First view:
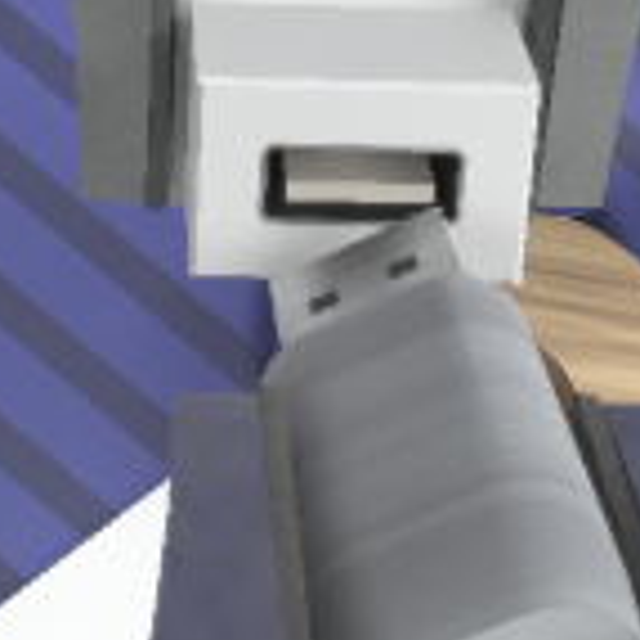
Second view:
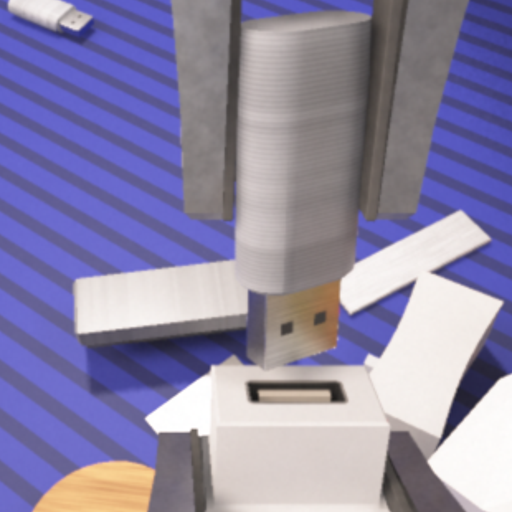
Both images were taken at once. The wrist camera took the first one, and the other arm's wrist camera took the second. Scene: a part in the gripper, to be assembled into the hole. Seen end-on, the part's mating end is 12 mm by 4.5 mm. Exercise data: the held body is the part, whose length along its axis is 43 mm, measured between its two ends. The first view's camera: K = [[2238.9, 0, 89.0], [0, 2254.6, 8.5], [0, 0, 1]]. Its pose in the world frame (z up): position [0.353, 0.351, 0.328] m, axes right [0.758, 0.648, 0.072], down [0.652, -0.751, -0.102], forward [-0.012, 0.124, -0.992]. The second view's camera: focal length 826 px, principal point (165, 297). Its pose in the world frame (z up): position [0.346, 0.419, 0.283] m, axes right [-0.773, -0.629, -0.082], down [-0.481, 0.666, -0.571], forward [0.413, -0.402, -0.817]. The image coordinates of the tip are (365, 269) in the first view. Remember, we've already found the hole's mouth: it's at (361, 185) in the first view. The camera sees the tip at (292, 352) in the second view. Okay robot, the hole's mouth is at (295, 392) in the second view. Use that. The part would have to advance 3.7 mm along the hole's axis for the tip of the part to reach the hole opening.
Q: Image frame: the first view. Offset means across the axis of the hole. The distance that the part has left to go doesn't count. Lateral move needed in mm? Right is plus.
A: 0.8 mm

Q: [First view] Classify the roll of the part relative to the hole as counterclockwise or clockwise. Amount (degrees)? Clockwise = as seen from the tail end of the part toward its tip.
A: 28° counterclockwise

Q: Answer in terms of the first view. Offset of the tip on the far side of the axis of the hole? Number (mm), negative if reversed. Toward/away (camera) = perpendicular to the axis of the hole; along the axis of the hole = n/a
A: 4.0

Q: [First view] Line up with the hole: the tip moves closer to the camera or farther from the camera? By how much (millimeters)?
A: 4.0 mm closer

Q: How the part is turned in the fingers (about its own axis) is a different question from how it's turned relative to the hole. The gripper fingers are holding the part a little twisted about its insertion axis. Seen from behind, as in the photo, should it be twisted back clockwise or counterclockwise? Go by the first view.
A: Clockwise

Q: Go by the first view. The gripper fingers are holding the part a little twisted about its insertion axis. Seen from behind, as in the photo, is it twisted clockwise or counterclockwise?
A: Counterclockwise

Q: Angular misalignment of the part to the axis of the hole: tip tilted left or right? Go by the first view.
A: Left

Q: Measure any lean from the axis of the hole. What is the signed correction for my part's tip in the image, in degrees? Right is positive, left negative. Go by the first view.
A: 2°
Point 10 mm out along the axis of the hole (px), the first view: (377, 260)
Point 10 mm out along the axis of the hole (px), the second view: (301, 326)
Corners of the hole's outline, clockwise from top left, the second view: (247, 381), (339, 381), (346, 402), (250, 402)
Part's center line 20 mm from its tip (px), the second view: (297, 216)
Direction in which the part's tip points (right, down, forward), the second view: [0.04, 0.88, 0.47]
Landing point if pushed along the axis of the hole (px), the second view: (290, 375)
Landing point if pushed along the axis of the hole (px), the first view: (360, 242)
